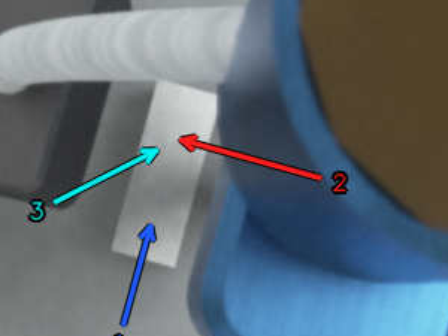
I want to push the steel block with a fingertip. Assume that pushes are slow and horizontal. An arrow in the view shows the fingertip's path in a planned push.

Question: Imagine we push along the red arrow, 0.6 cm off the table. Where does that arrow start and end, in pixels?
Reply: From [319, 177] to [182, 139]

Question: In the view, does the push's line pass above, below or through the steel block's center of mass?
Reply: Above it

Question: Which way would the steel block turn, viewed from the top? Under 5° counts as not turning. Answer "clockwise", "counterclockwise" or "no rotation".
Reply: counterclockwise
